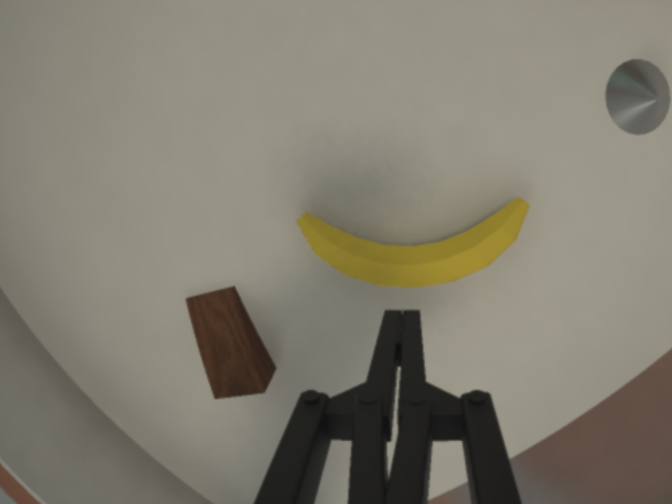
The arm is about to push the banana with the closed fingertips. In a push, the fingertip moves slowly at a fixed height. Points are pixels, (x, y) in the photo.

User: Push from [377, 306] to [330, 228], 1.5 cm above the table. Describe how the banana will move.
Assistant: It slides, and turns clockwise by about 25° (seen from above).
